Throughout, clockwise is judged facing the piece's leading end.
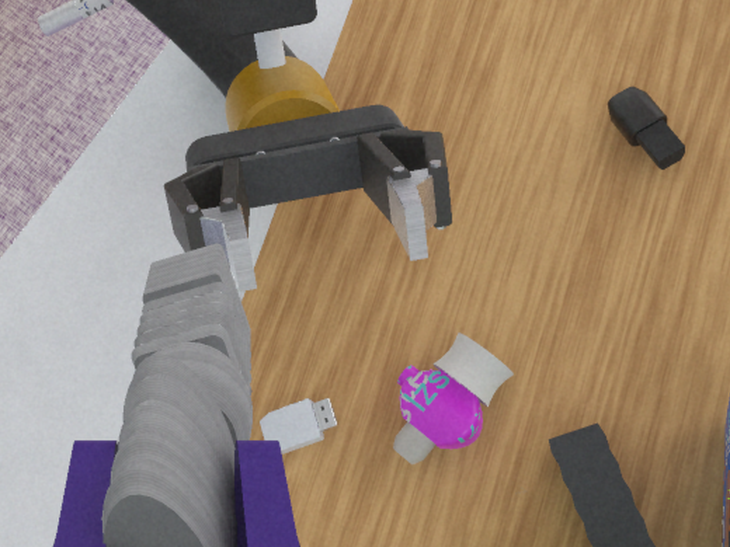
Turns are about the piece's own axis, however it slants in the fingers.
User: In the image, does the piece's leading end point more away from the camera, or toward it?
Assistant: away

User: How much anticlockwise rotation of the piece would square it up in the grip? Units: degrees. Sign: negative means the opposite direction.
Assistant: 18
